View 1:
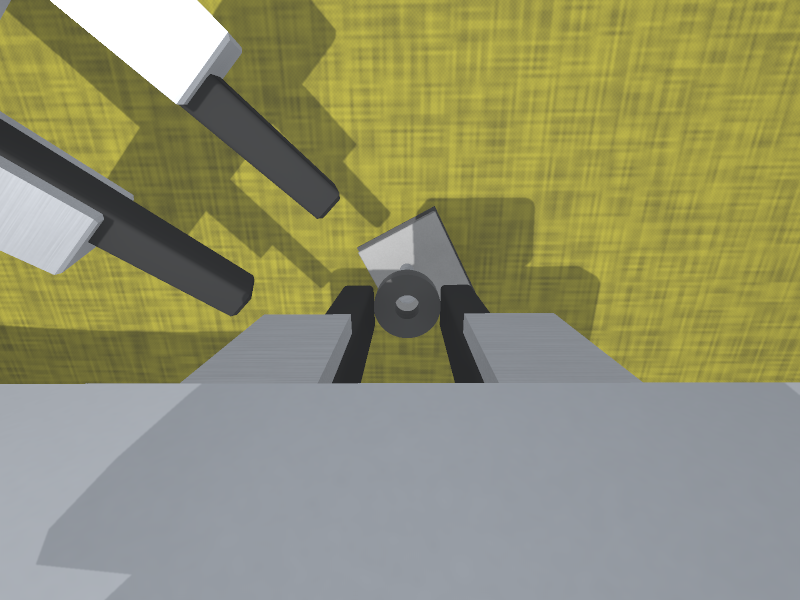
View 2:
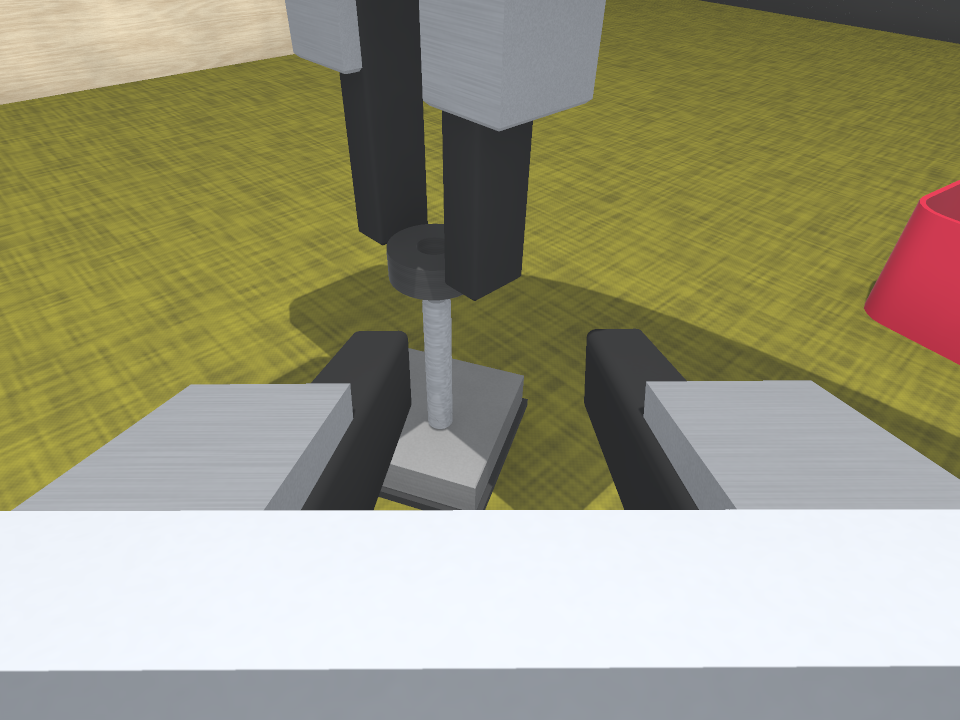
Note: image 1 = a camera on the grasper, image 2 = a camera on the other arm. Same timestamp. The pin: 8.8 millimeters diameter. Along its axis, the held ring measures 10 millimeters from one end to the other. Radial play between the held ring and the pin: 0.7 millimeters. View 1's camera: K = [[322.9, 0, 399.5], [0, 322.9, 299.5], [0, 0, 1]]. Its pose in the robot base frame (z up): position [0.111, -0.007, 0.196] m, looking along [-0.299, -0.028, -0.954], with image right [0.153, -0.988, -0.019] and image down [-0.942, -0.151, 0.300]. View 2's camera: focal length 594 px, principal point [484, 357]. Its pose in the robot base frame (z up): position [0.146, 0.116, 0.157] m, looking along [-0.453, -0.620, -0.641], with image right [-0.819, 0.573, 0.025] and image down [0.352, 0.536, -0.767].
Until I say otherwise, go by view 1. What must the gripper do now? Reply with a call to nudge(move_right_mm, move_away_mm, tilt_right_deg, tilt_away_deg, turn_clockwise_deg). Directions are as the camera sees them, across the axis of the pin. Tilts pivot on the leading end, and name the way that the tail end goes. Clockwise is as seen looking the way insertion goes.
nudge(0.0, 0.3, 0, 0, 0)
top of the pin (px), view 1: [407, 295]
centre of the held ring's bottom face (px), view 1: [407, 300]
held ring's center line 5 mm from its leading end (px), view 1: [407, 303]
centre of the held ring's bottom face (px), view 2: [434, 275]
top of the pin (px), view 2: [436, 298]
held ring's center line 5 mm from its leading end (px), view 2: [434, 260]
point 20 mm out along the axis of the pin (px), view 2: [434, 239]
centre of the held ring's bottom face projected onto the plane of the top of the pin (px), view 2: [435, 298]
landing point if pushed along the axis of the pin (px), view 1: [407, 294]
